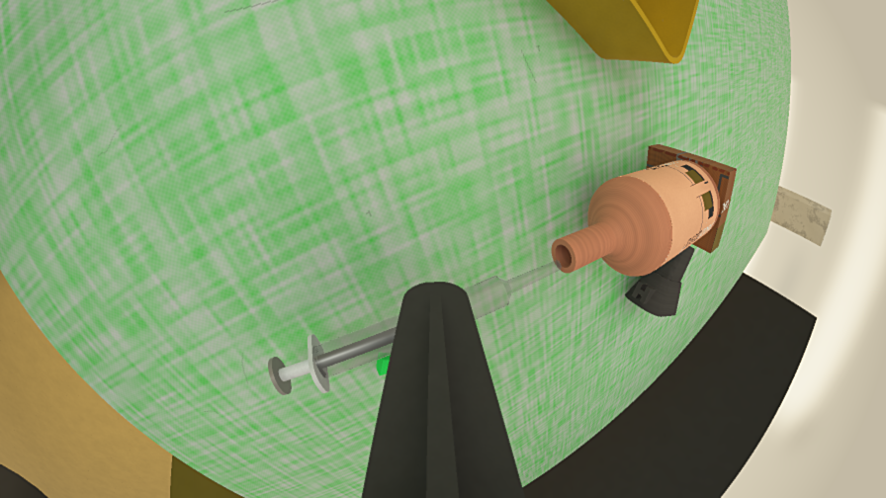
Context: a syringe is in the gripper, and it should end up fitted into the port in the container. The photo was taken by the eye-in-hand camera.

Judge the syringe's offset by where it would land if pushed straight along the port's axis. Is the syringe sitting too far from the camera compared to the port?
Yes
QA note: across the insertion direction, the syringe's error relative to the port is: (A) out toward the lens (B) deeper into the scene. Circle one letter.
B
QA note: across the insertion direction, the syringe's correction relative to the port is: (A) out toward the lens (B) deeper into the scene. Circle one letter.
A
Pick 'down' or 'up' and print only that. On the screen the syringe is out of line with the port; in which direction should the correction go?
up
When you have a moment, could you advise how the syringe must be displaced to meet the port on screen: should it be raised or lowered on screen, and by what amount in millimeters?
Raised, 2.1 mm
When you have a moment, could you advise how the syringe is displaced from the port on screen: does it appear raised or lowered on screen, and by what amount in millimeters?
Lowered, 2.1 mm
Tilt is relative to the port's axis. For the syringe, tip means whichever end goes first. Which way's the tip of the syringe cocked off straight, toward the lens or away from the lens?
Toward
